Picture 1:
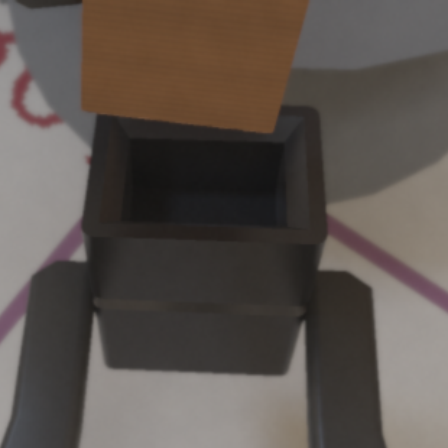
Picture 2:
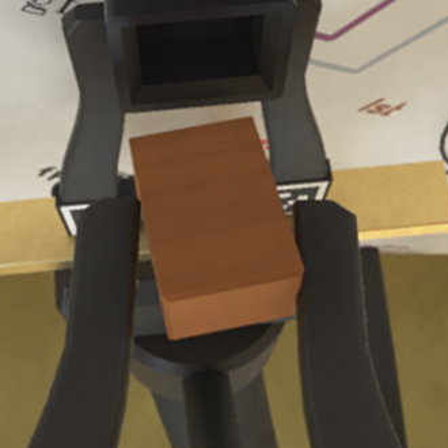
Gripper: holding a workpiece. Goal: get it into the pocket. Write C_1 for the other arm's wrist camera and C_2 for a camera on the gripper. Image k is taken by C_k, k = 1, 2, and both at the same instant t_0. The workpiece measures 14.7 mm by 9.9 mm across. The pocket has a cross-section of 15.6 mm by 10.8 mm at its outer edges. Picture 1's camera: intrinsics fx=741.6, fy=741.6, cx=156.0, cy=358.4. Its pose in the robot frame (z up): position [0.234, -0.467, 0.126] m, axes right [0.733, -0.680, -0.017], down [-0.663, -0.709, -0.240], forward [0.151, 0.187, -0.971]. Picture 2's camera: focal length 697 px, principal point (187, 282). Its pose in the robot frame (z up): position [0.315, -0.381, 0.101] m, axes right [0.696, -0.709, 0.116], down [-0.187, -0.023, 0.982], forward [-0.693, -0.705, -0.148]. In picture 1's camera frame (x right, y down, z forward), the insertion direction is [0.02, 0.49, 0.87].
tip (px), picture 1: (179, 87)
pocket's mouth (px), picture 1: (205, 167)
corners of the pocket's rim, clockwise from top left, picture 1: (128, 124), (286, 129), (289, 214), (119, 208)
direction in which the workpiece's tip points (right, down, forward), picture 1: [-0.10, 0.56, 0.82]
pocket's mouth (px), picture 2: (201, 62)
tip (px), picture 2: (191, 151)
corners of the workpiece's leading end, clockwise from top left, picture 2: (132, 137), (246, 116), (244, 164), (139, 184)
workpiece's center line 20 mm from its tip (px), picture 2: (229, 291)
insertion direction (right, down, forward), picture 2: [-0.10, -0.91, 0.41]
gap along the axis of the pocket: 11 mm
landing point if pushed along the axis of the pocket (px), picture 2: (182, 77)
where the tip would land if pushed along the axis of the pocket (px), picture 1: (178, 186)

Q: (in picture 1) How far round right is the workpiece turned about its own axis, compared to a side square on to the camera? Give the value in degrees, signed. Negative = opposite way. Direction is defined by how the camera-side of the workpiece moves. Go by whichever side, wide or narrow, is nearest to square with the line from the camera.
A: 3

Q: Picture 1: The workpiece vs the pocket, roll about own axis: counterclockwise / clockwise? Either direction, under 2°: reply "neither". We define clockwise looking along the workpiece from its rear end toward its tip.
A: neither

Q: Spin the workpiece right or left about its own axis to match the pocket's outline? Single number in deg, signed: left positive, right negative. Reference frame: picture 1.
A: 0

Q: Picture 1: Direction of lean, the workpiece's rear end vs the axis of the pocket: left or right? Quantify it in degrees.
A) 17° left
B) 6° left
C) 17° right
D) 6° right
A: D

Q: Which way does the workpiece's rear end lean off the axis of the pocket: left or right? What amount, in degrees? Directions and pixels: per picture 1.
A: right, 6°

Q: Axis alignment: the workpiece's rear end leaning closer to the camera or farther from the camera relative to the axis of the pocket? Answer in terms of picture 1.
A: farther

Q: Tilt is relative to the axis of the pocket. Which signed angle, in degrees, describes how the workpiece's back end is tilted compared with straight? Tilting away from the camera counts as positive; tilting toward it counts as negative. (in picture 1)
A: +5°

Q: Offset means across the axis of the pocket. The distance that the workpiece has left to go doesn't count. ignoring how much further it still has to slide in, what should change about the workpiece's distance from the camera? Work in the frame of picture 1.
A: make it farther

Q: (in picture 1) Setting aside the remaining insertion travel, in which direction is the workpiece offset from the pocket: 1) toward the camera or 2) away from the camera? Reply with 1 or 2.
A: 1
